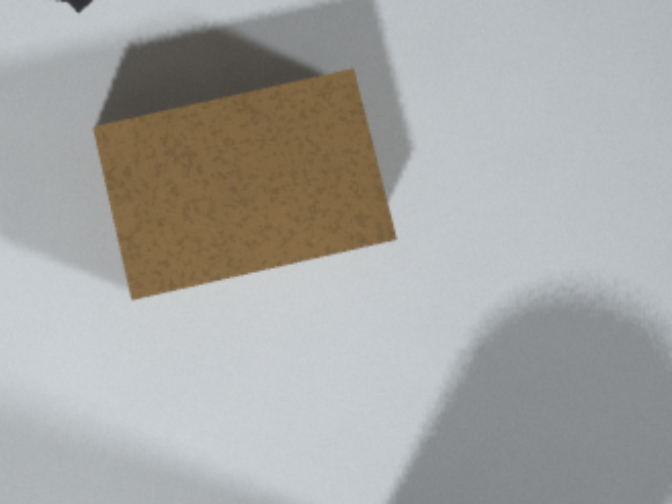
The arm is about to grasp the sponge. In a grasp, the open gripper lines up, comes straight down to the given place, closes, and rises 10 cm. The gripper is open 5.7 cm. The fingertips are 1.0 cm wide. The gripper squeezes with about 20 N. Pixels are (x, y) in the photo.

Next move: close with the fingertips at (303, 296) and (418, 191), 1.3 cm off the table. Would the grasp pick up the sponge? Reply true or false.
false
